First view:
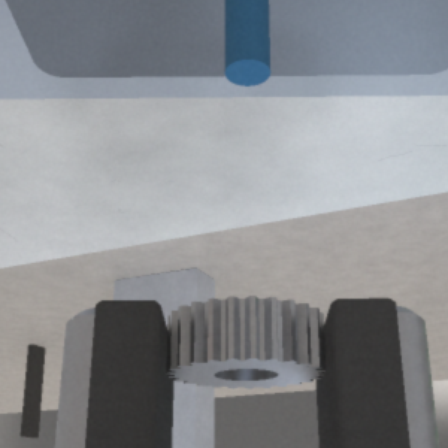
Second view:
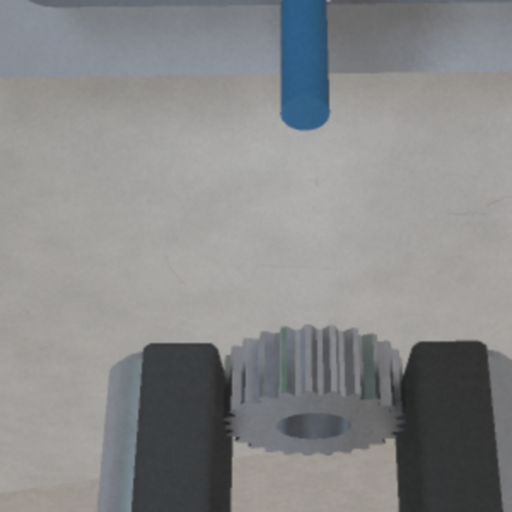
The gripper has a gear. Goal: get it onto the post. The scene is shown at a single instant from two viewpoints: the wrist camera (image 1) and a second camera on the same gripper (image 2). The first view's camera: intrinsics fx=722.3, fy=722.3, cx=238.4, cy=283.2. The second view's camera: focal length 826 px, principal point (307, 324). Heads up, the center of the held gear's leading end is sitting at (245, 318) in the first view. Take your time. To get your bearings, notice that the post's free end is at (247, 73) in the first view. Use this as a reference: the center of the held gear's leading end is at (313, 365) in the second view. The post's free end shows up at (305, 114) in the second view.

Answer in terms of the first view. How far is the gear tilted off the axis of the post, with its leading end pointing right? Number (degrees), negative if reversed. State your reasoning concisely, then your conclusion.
Leading end at (245, 318)
10 mm back along its center line: (246, 385)
If it were straight, that would be at (246, 385)
The difference has a component of 0.1 px left
At about 6.95 px/mm, that's 0.1 / 6.95 = 0.0 mm
Its rear end leans asin(0.0 / 10) = 0° that way
Final answer: 0
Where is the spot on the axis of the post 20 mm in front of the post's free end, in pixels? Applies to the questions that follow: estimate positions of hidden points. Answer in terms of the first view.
(249, 182)
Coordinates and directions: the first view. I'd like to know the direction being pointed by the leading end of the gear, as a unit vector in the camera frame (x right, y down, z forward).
[0.00, -0.95, 0.31]
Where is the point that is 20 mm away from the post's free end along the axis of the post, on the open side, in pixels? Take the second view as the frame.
(306, 222)
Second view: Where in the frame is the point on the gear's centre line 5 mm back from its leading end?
(313, 400)
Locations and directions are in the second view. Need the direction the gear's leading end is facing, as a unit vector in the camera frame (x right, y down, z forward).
[-0.01, -0.89, 0.46]
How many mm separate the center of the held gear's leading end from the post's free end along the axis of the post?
42.3 mm
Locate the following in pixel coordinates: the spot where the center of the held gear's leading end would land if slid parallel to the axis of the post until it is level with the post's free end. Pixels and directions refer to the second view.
(309, 114)
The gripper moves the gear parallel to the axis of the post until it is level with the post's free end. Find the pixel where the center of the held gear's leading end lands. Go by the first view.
(243, 72)
